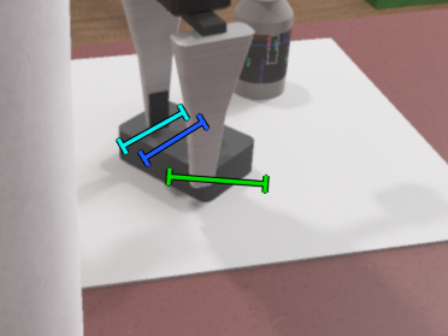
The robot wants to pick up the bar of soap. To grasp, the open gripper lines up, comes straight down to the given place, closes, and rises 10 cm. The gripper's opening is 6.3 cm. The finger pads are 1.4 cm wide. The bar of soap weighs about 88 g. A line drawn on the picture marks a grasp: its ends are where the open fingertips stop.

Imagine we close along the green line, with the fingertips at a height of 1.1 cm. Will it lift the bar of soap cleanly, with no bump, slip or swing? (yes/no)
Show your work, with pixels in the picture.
Open fingertips: (169, 176) and (265, 184)
Way in: a finger hits the bar of soap at (169, 154).
Answer: no
